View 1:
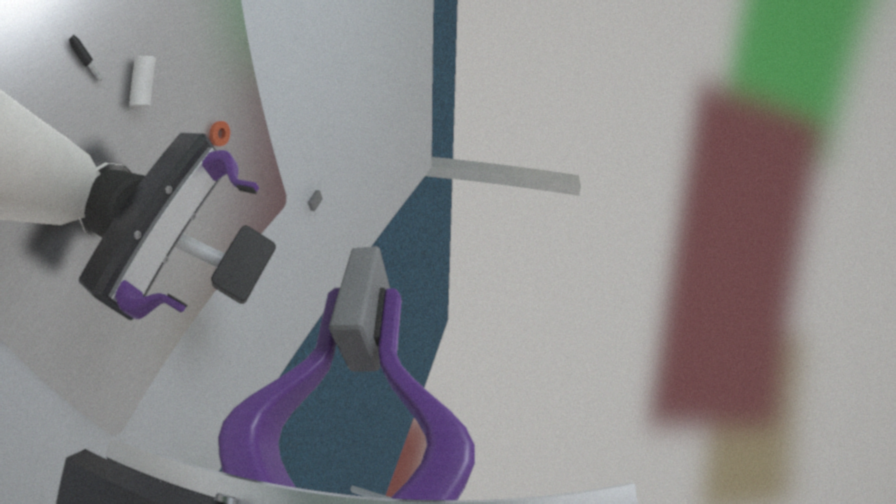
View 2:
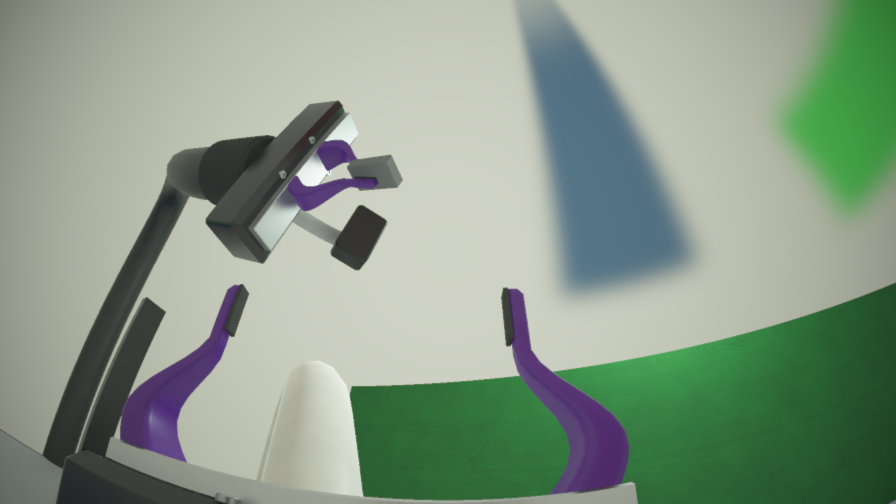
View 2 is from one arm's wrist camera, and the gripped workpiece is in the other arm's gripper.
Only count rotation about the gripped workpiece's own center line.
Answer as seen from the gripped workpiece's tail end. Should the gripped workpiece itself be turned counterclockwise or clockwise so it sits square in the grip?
clockwise

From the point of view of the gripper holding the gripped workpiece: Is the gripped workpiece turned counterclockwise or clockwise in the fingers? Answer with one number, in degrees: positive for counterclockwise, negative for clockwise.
+5

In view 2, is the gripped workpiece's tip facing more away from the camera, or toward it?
toward

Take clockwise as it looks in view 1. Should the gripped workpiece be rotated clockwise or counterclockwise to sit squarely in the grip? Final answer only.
clockwise
